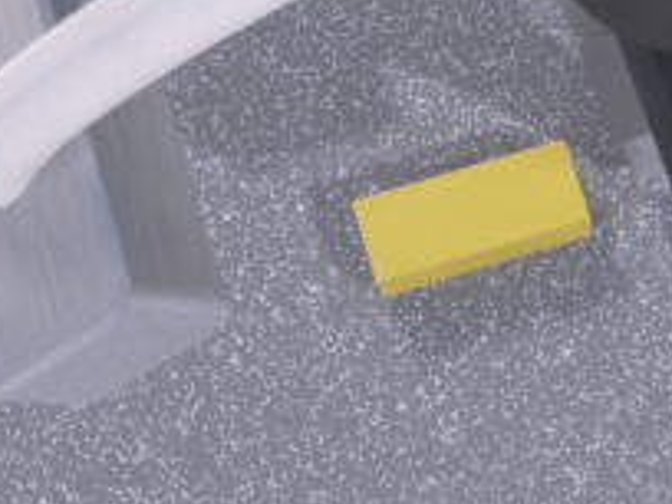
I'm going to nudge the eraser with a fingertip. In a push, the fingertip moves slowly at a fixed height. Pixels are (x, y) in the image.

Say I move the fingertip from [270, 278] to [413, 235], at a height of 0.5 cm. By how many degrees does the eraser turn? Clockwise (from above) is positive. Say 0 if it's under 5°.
0
